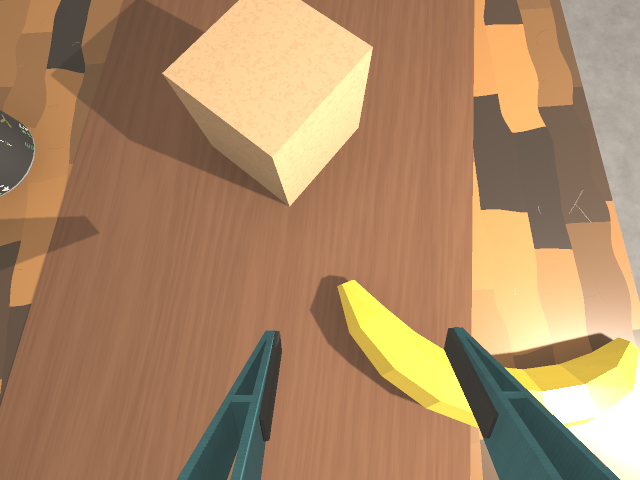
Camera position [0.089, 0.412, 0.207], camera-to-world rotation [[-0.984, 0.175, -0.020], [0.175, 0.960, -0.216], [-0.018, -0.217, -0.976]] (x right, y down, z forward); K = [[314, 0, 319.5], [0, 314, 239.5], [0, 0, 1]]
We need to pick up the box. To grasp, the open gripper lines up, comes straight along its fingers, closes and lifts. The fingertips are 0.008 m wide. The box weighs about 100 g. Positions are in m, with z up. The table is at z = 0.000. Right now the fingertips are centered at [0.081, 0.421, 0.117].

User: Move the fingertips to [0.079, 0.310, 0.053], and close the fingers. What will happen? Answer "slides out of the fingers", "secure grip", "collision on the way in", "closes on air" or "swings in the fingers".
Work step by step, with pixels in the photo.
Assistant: Open fingertips: [269, 121] and [351, 119]
Their height above the table: 0.053 m
Way in: a finger hits the box at [256, 137].
Answer: collision on the way in

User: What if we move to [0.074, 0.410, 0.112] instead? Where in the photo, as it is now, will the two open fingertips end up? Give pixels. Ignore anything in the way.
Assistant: [301, 297] and [452, 294]

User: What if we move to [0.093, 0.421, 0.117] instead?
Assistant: [236, 349] and [400, 346]

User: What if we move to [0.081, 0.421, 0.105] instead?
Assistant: [286, 337] and [431, 334]
